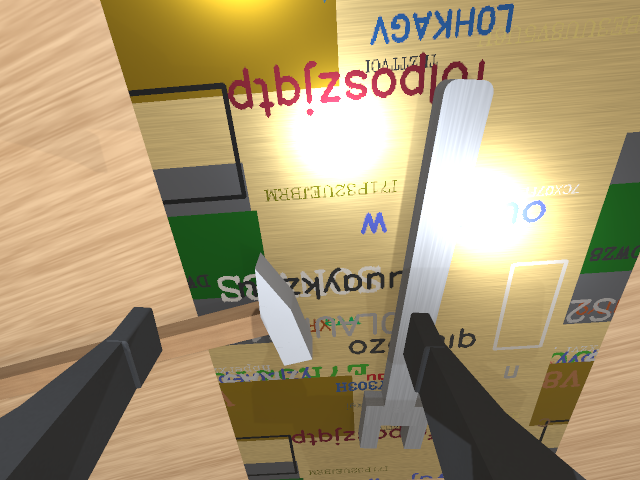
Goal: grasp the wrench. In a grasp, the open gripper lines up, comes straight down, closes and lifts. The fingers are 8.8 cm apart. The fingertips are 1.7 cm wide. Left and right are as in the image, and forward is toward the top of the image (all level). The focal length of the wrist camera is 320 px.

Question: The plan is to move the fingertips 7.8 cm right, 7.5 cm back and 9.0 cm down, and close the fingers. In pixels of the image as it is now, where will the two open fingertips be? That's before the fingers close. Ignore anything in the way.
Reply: (349, 322) and (471, 324)

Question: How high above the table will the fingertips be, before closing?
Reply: 1.0 cm

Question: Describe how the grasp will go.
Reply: It's held firmly, and lifts cleanly.
